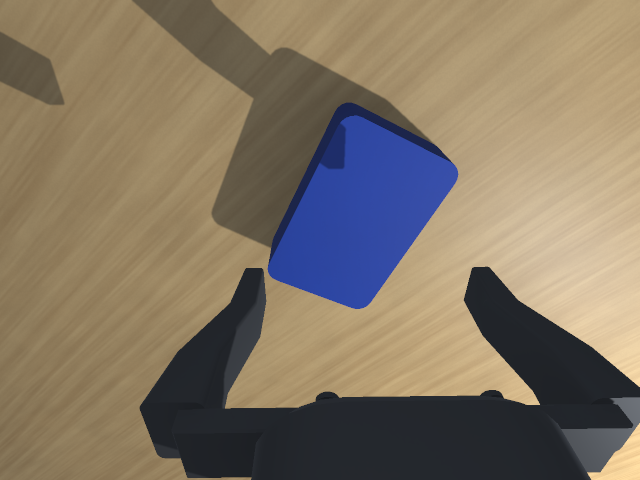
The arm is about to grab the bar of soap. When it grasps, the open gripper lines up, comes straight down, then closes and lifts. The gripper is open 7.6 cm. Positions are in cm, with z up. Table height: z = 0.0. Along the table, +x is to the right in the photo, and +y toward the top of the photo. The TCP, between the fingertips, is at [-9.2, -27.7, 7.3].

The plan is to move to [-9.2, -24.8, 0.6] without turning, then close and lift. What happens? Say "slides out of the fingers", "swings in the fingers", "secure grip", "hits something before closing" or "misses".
hits something before closing

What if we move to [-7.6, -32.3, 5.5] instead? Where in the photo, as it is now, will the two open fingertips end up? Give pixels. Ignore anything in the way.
[309, 338] and [467, 337]
